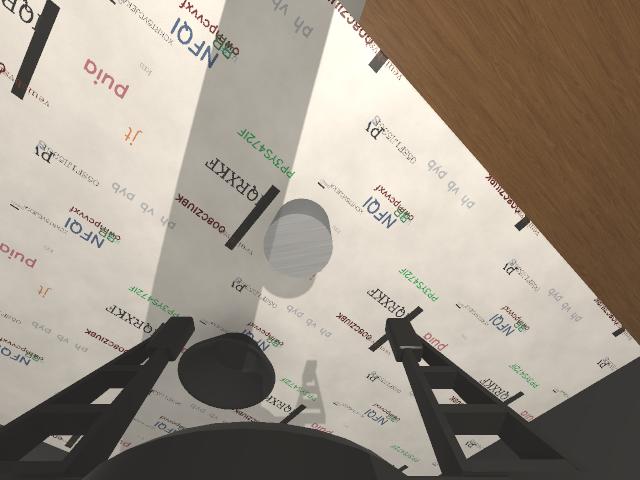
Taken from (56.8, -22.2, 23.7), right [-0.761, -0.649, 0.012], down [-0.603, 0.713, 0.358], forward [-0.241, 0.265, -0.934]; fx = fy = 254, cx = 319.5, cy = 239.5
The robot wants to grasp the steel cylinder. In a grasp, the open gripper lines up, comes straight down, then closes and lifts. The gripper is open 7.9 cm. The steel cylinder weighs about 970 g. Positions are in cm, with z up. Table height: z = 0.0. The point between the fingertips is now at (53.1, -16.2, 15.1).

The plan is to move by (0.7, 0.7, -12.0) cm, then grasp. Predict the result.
It's held firmly, and lifts cleanly.

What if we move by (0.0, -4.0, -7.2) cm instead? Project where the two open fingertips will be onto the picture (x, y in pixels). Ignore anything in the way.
(277, 208) and (401, 210)

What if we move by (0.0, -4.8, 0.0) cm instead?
(263, 240) and (478, 243)
